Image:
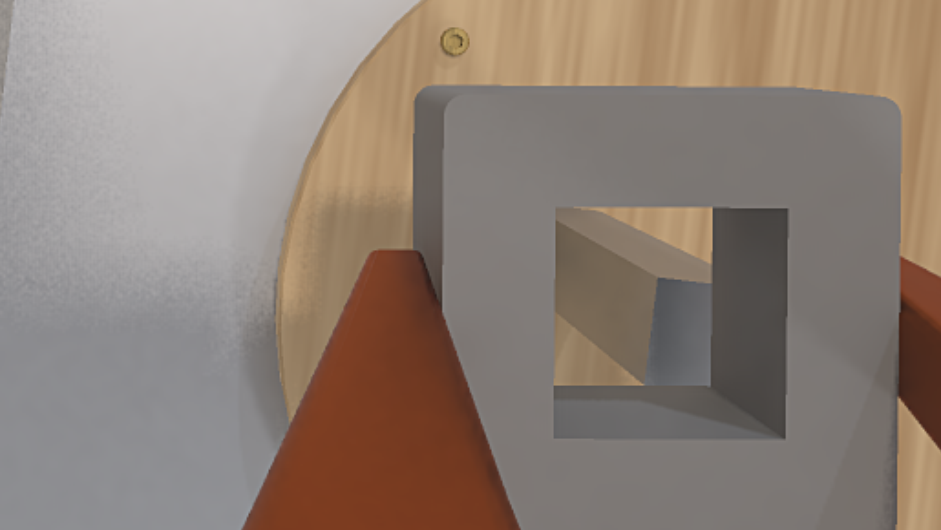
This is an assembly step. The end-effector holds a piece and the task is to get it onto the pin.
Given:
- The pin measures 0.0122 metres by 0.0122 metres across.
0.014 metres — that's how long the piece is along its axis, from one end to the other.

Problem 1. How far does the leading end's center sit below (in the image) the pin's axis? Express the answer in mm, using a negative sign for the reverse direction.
-9
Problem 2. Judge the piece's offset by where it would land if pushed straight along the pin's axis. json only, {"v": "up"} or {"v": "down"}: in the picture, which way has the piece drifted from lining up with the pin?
{"v": "up"}
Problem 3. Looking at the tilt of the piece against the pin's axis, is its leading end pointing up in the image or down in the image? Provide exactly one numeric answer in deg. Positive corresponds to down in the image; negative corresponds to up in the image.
0.0
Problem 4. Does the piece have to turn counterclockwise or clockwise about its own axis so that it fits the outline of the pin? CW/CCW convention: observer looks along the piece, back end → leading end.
clockwise
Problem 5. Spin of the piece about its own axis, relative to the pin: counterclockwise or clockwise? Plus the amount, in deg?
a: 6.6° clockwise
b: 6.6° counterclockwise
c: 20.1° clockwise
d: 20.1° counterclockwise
b
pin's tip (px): x=704, y=337
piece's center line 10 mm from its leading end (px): x=651, y=310
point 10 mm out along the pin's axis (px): x=749, y=365
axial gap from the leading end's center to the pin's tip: 12 mm
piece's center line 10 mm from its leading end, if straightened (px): x=651, y=310
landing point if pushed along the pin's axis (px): x=569, y=258
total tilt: 0.0°
